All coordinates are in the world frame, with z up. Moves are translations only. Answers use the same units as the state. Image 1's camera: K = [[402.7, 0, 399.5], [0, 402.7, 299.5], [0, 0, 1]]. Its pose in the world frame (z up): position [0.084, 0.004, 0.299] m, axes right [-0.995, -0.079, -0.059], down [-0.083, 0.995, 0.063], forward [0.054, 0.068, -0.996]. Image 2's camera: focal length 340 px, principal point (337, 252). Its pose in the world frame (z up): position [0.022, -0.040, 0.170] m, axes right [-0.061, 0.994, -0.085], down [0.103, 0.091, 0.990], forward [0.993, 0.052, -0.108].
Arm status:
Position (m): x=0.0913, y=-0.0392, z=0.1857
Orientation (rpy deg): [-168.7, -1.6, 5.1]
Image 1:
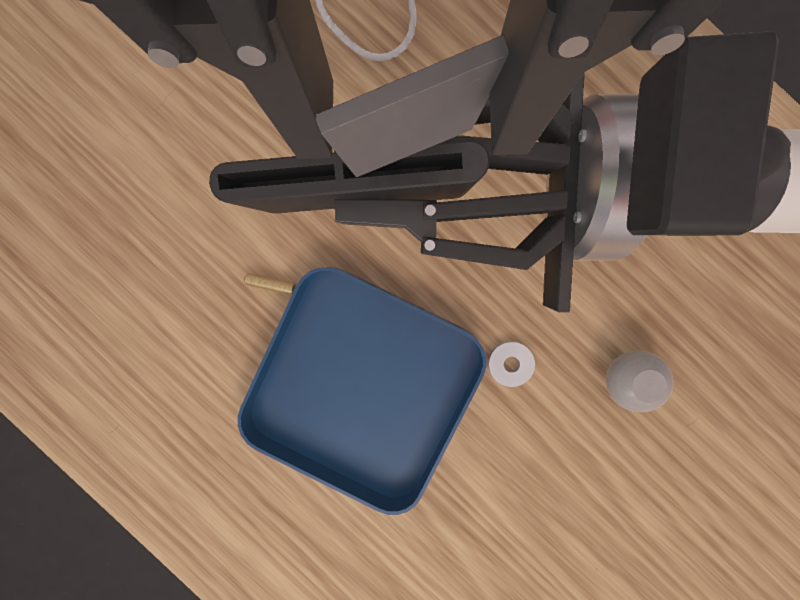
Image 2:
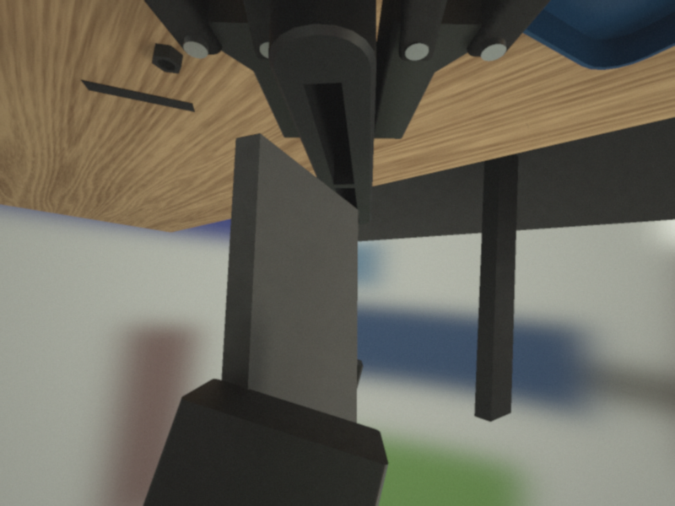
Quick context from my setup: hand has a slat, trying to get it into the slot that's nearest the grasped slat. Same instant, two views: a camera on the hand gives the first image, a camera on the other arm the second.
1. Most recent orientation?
[-168.7, -1.6, 5.1]
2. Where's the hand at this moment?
x=0.0913, y=-0.0392, z=0.1857
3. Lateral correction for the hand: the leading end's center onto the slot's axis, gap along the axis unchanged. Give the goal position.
x=0.0945, y=-0.0344, z=0.1855
